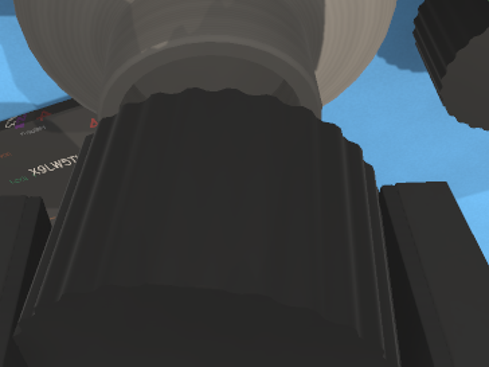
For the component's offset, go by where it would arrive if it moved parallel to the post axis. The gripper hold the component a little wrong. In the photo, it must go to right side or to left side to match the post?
Left side
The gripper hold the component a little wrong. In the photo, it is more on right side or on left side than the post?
Right side
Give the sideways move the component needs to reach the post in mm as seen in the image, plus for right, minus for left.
-1.5 mm
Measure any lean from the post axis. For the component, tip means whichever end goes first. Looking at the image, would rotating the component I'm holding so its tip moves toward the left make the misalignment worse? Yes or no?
No
